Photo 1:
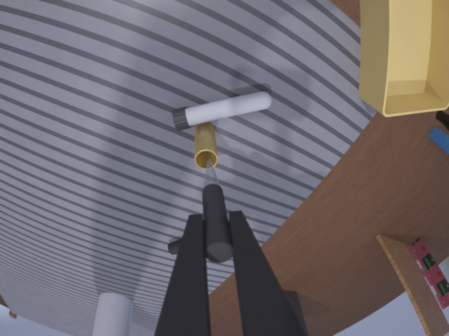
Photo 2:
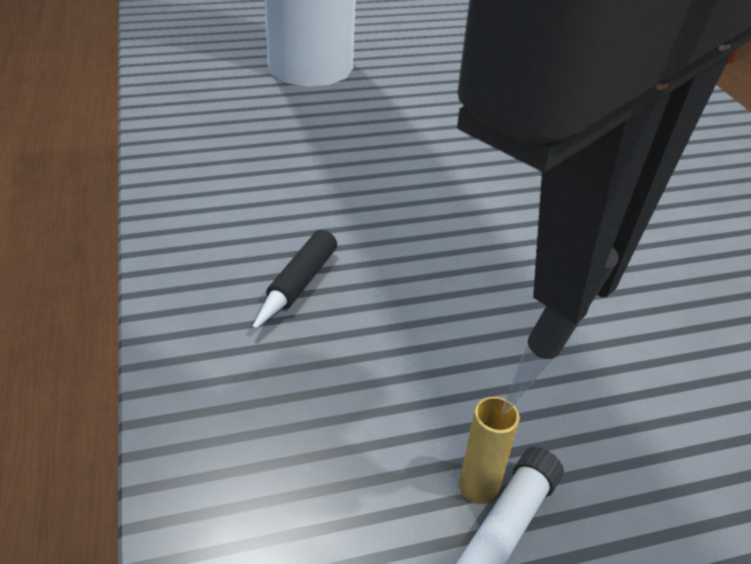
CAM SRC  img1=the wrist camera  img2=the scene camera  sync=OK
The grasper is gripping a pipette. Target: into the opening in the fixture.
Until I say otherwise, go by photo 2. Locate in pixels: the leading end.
(503, 412)
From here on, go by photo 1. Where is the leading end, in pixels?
(209, 160)
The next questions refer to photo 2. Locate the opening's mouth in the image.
(497, 413)
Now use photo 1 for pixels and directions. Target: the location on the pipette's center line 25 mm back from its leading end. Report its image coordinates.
(210, 174)
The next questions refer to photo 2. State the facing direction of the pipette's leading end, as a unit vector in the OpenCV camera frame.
[-0.16, 0.63, 0.76]
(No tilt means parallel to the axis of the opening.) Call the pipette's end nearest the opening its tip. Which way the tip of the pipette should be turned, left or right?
It should be turned to the right.
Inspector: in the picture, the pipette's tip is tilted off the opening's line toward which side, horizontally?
Left
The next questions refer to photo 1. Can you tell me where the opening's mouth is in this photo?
(206, 159)
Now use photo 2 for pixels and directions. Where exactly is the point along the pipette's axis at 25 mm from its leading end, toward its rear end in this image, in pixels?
(522, 381)
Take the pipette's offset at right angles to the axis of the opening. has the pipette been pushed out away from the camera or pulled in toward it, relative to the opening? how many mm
pulled in toward the camera, 3.9 mm
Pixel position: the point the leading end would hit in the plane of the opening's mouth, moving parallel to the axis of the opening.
(501, 422)
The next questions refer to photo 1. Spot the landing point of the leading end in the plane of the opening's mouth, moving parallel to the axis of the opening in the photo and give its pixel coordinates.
(208, 155)
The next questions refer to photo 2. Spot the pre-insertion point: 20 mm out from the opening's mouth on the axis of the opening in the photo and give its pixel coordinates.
(504, 383)
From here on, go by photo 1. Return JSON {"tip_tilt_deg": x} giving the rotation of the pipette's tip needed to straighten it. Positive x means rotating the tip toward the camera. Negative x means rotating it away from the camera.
{"tip_tilt_deg": 10.7}
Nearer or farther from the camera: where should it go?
farther
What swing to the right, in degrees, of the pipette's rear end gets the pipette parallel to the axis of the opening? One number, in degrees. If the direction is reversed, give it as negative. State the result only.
-0.7
